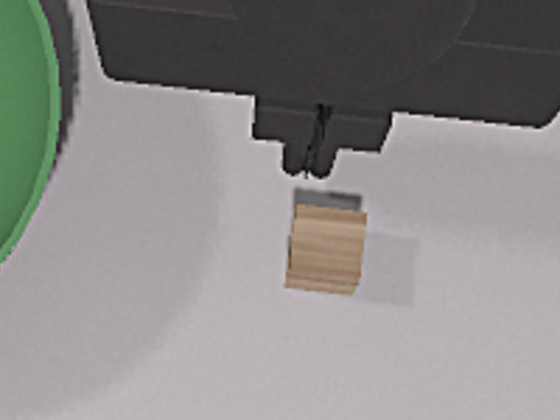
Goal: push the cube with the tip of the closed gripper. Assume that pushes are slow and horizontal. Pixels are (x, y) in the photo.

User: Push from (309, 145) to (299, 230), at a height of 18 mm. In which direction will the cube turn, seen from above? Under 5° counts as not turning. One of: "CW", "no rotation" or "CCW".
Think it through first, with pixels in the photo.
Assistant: In the photo, it goes mostly down.
The center of mass is at (324, 251). Projected to the push's height, it's at (326, 246).
The push's line passes left of the center of mass.
Pushing down, left of the center of mass, turns it counterclockwise.
Answer: CCW
